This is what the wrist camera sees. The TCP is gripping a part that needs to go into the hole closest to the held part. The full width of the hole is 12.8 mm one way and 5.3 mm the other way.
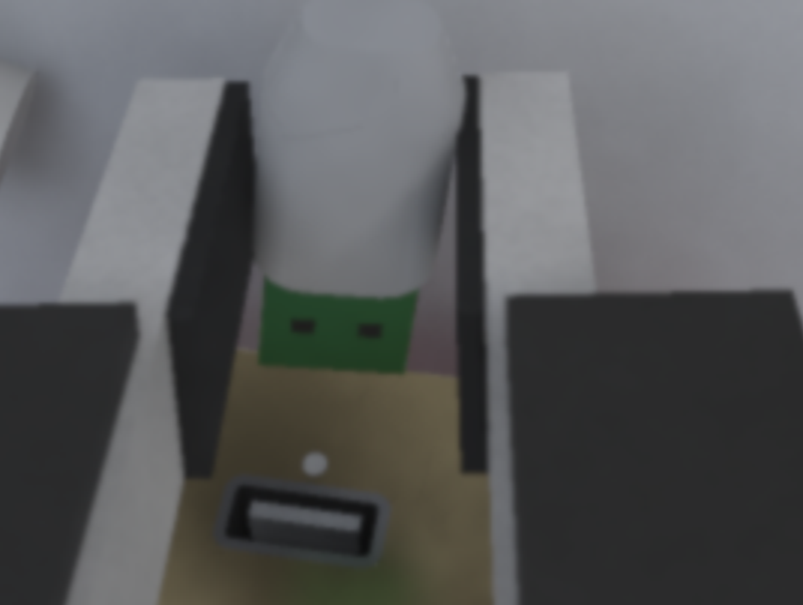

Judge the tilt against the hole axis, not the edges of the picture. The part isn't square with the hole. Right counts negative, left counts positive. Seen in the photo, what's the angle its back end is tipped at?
-7.0°

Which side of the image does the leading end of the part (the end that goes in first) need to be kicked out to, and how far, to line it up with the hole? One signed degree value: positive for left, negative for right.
-7.0°

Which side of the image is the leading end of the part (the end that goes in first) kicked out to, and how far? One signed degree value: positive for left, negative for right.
7.0°

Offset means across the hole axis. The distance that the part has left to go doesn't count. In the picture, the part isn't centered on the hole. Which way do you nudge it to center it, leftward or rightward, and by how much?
Leftward, 3.8 mm

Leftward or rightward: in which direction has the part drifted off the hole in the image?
Rightward

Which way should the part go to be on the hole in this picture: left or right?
left

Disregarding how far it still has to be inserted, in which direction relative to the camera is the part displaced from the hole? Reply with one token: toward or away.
away

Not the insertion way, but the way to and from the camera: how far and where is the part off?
5.2 mm too far from the camera

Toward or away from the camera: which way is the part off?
Away from the camera

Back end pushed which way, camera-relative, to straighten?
Toward the camera.

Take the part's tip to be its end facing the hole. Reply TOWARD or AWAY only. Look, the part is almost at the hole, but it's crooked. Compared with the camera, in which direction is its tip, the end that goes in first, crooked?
TOWARD

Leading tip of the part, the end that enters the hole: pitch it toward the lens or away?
Away

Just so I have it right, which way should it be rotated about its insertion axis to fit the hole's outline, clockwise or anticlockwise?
Clockwise
